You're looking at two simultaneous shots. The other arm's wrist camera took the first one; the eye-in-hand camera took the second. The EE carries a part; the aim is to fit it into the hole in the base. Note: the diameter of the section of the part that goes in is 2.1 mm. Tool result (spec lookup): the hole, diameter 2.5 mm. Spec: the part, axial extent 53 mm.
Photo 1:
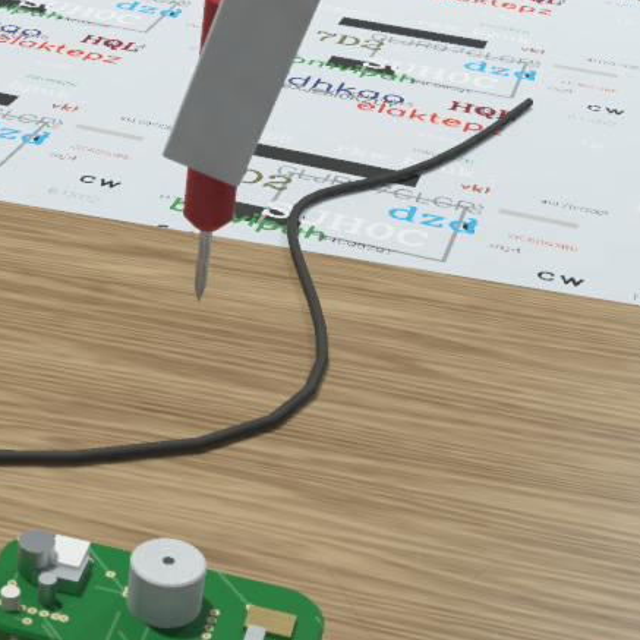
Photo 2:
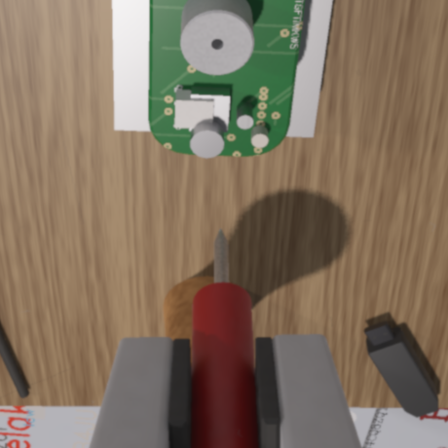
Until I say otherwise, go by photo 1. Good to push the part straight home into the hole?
Yes. It's lined up and straight, so push it straight in.
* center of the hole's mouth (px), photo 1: (168, 560)
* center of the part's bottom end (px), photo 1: (198, 301)
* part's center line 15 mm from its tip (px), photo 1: (207, 219)
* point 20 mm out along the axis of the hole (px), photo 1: (178, 476)
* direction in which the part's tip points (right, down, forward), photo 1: [-0.04, 0.80, 0.60]
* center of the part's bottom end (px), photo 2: (220, 229)
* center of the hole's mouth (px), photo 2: (217, 44)
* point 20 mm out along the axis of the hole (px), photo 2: (218, 99)
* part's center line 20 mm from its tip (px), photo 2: (222, 325)
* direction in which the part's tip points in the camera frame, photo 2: [-0.01, -0.62, 0.79]
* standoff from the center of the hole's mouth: 56 mm
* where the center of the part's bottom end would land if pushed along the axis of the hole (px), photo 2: (217, 44)
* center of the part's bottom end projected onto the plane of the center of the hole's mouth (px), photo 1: (168, 560)
